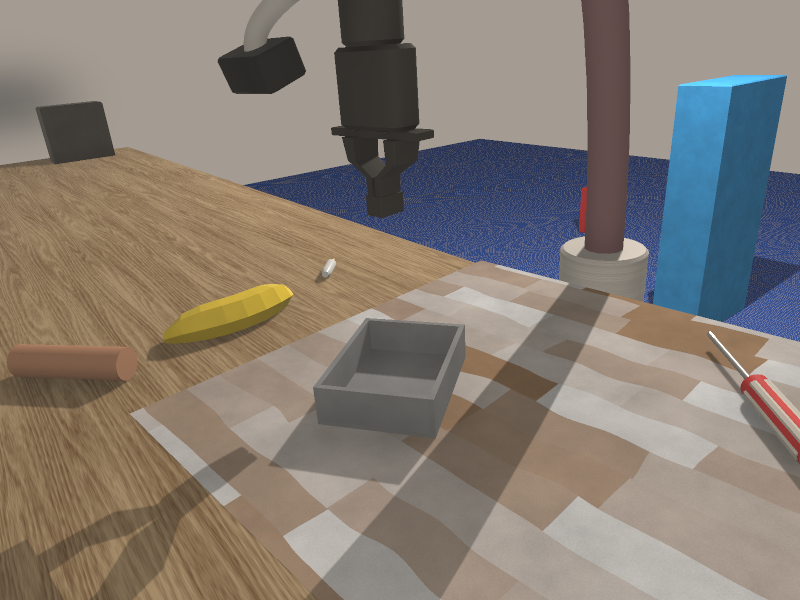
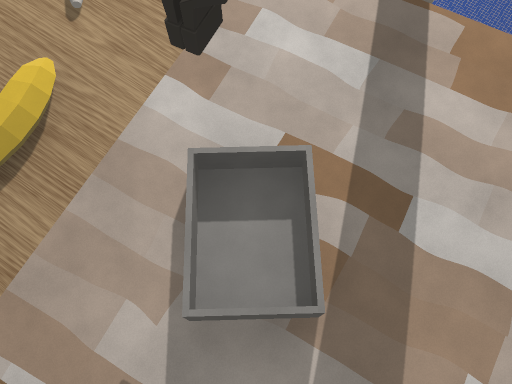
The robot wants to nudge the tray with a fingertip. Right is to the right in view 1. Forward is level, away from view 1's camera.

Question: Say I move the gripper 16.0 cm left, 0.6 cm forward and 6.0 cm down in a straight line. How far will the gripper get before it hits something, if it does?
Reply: All the way
